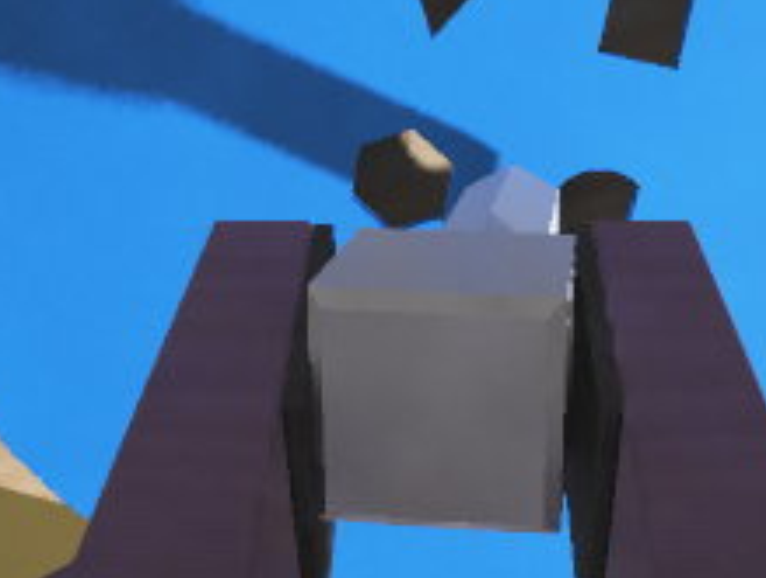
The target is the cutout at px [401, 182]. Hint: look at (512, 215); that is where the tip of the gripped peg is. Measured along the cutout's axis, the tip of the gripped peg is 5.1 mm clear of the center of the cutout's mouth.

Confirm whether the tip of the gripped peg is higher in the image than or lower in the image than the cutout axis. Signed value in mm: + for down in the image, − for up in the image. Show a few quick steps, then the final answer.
Tip at (512, 215), cutout at (401, 182)
Gap along the axis ≈ 5.1 mm
Pushed straight in, it lands at (510, 203)
Its miss has a component of 20.6 px down in the image
Scale that way ≈ 9.17 px/mm
Offset = 20.6 / 9.17 = 2.2 mm
=> 2.2

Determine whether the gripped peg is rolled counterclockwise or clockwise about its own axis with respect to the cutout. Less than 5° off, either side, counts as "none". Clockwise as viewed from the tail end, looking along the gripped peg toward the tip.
counterclockwise

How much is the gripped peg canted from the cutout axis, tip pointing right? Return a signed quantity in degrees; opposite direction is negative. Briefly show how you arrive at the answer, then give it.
Tip at (512, 215)
50 mm back along its center line: (445, 387)
If it were straight, that would be at (542, 412)
The difference has a component of 96.8 px left
At about 15.81 px/mm, that's 96.8 / 15.81 = 6.1 mm
Its tail end leans asin(6.1 / 50) = 7° that way, so its tip points right
=> 7

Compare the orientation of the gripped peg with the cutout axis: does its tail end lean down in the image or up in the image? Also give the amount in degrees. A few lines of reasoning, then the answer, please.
Tip at (512, 215)
50 mm back along its center line: (445, 387)
If it were straight, that would be at (542, 412)
The difference has a component of 23.0 px up in the image
At about 14.41 px/mm, that's 23.0 / 14.41 = 1.6 mm
Its tail end leans asin(1.6 / 50) = 2° that way, so its tip points down in the image
=> up, 2°

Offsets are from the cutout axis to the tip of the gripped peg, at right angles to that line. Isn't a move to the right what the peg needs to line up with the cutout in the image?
No

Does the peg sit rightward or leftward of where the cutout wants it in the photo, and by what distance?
Rightward, 11.6 mm

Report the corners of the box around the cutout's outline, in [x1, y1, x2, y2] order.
[350, 131, 452, 232]

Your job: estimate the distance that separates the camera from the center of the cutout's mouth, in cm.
13.1 cm

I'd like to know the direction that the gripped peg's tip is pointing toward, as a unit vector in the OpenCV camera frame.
[0.13, -0.12, 0.98]

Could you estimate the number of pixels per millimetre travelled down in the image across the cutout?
9.2
